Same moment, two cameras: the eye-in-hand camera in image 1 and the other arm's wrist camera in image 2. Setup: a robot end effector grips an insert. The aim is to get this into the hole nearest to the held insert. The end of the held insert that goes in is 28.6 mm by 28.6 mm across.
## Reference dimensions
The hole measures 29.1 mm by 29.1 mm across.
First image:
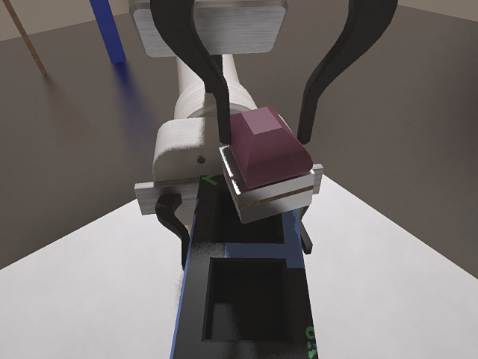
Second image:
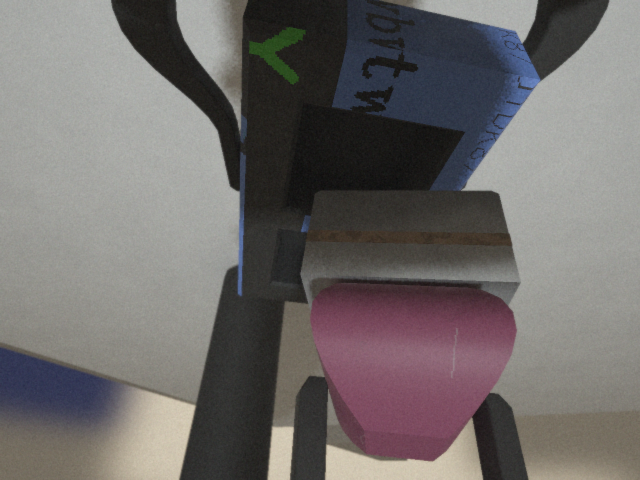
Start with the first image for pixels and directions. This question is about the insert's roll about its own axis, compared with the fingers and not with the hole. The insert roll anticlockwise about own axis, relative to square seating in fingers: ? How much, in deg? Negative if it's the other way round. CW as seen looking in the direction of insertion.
17
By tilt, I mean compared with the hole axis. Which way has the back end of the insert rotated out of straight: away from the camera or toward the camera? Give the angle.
Away from the camera, 2°
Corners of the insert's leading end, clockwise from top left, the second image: (320, 190), (491, 190), (461, 283), (334, 279)
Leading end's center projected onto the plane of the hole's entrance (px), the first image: (263, 214)
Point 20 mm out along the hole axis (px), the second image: (363, 256)
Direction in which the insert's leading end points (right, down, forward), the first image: [0.10, 0.73, 0.68]
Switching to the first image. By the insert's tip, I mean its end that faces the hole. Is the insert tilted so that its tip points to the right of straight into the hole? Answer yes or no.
yes
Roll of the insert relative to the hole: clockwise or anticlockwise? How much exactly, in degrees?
Anticlockwise, 17°
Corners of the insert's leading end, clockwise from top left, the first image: (226, 179), (282, 164), (308, 205), (243, 224)
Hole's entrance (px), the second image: (360, 176)
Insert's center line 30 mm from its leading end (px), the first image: (261, 131)
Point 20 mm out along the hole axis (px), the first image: (248, 184)
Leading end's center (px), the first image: (264, 191)
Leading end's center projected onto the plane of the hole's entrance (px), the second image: (393, 182)
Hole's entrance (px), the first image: (248, 214)
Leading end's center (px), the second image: (399, 242)
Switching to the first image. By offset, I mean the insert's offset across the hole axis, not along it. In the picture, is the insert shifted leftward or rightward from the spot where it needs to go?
It's shifted rightward.
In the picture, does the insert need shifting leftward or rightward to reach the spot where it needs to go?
It needs shifting leftward.
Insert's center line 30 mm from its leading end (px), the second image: (401, 408)
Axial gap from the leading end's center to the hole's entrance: 16 mm
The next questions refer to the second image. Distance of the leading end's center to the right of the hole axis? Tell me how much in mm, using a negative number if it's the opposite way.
7
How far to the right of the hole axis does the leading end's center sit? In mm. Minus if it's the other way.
7
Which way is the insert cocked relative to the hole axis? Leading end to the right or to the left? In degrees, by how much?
Right, 4°
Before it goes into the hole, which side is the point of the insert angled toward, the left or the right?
It's angled toward the right.
